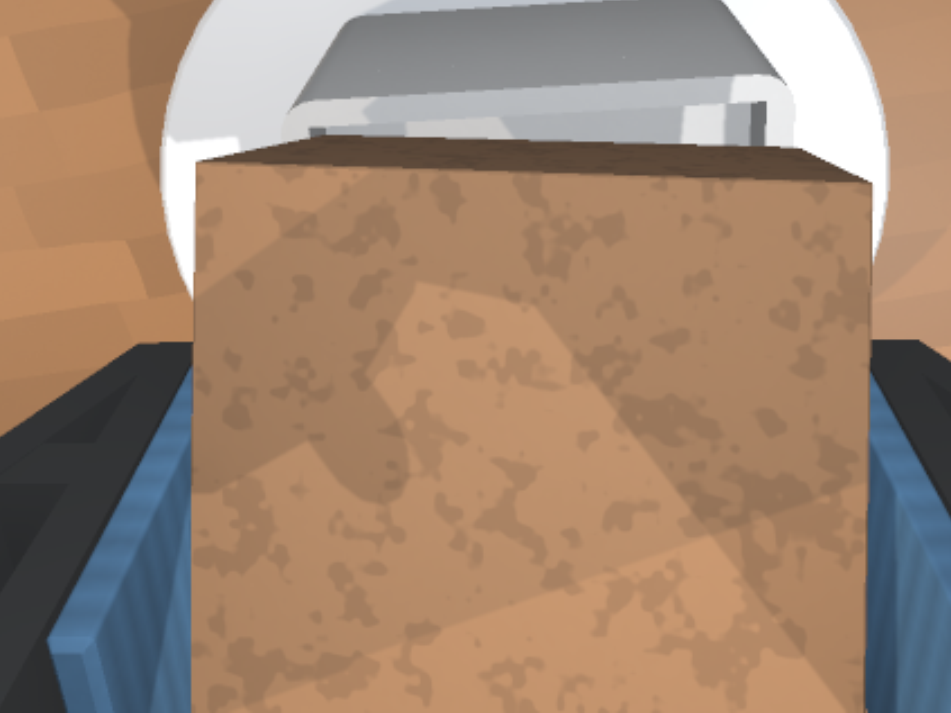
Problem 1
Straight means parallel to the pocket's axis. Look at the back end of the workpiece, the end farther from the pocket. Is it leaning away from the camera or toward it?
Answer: Toward it

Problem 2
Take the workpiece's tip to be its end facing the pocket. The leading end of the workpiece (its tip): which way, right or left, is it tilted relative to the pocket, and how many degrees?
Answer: Right, 6°

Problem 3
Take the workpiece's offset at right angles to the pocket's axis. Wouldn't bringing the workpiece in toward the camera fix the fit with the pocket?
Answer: No

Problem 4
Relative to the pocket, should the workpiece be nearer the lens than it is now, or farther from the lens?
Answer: Farther

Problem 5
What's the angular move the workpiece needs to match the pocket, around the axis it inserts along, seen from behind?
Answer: 3 degrees counterclockwise
